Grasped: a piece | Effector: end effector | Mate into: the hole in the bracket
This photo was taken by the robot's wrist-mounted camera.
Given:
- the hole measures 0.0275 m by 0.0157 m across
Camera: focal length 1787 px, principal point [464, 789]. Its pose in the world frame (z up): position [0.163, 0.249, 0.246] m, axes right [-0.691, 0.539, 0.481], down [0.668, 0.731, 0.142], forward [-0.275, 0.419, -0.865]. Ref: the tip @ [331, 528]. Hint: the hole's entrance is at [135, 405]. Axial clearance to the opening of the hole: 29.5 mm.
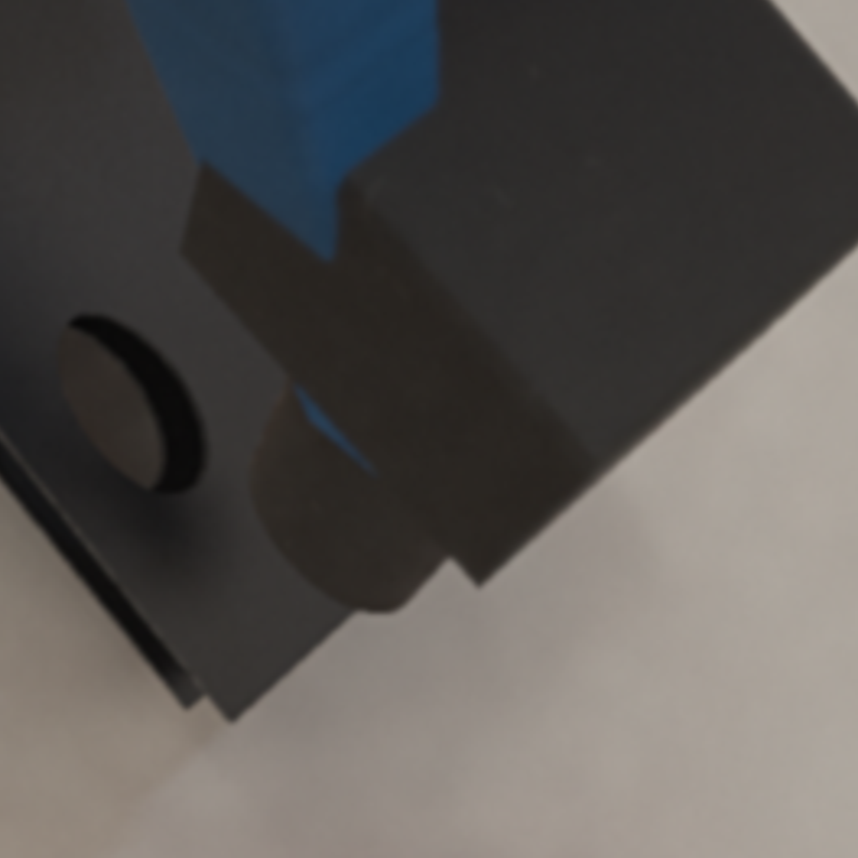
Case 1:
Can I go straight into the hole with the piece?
Not yet. Tilt the piece's rear end 18° toward the bottom of the picture and 12° away from the viewer, pivoting on its tip. Shift the piece 16.8 mm toward the top of the picture and 14.4 mm toward the viewer. Then guide it straight in.

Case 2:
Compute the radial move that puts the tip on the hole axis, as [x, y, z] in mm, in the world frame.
[2.0, -22.0, 0.0]

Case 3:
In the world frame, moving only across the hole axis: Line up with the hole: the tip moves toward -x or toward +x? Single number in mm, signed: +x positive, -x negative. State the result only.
2.0

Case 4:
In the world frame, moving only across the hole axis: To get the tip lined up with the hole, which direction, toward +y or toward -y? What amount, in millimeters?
22.0 mm -y

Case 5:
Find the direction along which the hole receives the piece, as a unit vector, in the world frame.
[0.00, 0.00, -1.00]
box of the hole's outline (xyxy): [57, 313, 209, 494]
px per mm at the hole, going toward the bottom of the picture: 7.6
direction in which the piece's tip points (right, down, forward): [-0.26, 0.15, 0.95]
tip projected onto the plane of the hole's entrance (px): [243, 525]
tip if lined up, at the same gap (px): [214, 394]
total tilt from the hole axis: 22°
